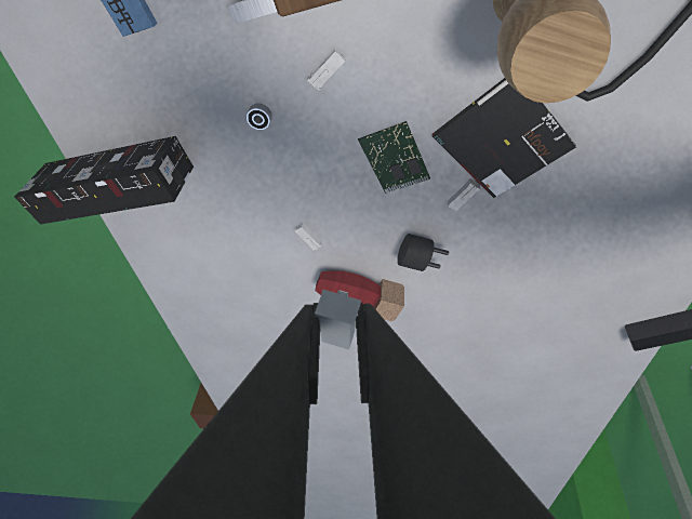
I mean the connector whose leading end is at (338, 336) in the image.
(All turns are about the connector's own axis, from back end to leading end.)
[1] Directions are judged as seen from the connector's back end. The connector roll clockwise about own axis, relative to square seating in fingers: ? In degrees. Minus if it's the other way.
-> 18
